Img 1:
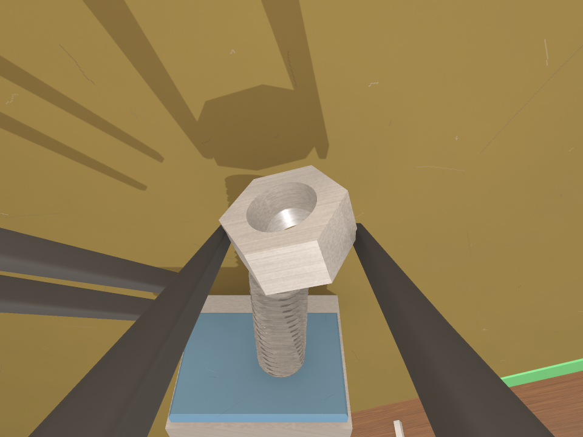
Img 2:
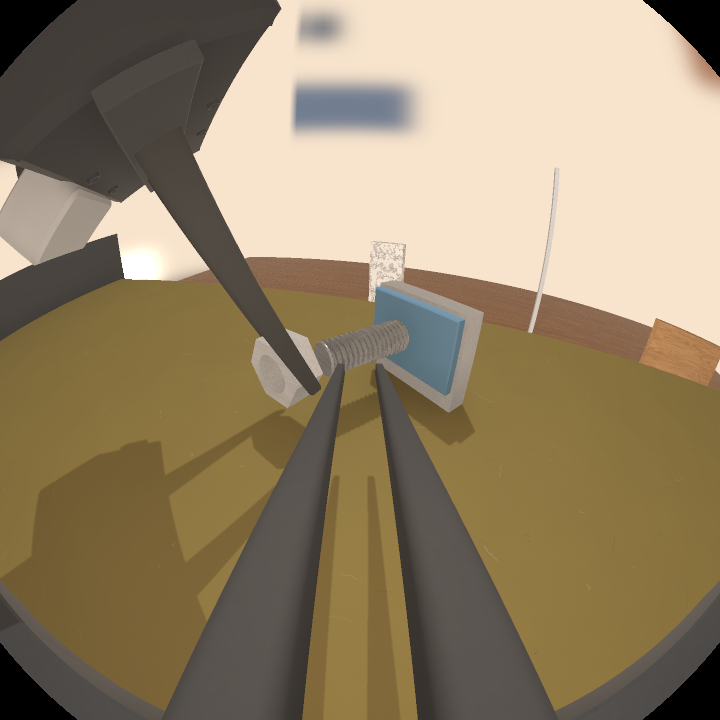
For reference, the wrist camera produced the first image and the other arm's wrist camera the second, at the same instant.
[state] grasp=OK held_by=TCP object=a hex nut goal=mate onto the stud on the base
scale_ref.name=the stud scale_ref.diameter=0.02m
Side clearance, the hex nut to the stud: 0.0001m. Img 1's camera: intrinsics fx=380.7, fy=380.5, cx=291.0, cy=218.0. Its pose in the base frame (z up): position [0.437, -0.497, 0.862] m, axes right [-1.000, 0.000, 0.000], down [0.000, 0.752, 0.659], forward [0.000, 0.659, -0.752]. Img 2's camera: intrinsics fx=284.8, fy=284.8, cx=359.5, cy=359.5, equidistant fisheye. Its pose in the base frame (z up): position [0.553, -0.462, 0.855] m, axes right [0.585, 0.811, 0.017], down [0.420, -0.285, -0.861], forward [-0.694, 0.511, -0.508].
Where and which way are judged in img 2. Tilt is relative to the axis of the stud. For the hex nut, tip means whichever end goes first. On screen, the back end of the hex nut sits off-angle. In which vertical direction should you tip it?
Up
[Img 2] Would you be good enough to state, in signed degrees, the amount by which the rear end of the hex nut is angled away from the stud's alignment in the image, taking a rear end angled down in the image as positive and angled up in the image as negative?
+9°
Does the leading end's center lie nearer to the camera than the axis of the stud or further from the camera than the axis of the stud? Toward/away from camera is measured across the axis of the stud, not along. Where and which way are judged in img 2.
Further
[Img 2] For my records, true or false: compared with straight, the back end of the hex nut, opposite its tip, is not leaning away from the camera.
True
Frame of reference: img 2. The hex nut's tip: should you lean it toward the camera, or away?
toward
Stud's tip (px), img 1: (278, 271)
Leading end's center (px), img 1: (297, 247)
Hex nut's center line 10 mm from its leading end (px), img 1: (288, 223)
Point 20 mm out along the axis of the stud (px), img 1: (276, 225)
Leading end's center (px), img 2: (297, 360)
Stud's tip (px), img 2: (322, 359)
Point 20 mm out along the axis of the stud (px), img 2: (287, 371)
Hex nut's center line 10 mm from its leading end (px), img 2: (282, 368)
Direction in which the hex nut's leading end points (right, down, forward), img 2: [0.61, -0.39, 0.69]
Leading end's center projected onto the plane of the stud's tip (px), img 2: (317, 354)
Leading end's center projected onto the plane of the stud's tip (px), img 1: (297, 272)
